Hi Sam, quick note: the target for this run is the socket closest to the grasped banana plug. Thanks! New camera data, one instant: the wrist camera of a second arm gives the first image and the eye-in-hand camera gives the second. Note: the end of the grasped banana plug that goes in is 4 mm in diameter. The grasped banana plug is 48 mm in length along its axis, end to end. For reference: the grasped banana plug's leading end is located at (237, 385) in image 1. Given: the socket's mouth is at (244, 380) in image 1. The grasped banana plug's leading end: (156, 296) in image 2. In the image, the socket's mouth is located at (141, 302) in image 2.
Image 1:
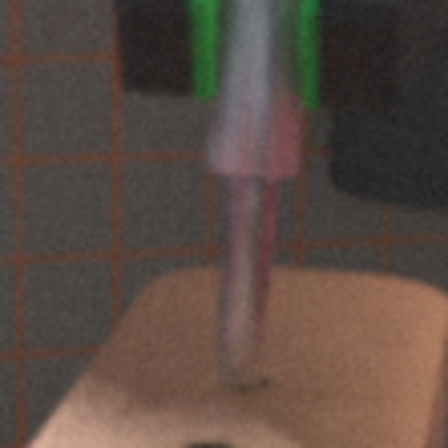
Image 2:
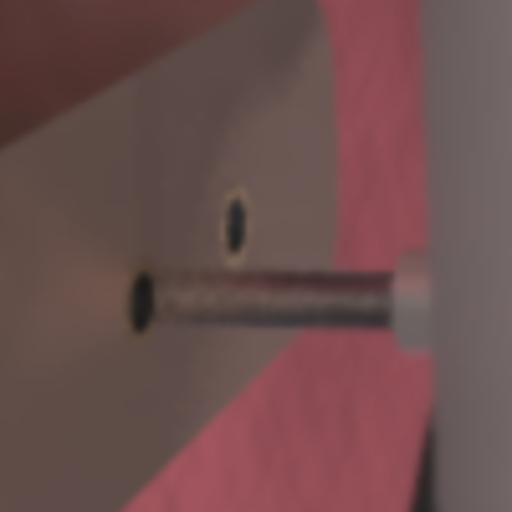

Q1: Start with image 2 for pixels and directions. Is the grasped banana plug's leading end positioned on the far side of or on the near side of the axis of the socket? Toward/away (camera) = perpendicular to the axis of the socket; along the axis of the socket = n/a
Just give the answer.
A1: far side
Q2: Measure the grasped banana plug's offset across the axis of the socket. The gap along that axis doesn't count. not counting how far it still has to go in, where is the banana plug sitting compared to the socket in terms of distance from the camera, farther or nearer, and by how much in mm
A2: farther, 2 mm
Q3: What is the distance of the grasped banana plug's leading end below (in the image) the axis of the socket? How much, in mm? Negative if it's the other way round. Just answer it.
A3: -1
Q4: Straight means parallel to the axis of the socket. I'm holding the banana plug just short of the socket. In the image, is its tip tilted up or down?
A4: Down
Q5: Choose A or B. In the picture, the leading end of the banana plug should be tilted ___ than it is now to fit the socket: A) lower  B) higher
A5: B
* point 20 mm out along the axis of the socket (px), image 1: (249, 139)
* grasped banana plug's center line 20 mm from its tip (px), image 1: (254, 143)
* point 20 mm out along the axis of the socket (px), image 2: (424, 322)
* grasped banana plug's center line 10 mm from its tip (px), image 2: (292, 299)
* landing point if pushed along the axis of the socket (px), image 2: (153, 296)
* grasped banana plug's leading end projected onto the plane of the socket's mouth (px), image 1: (237, 388)
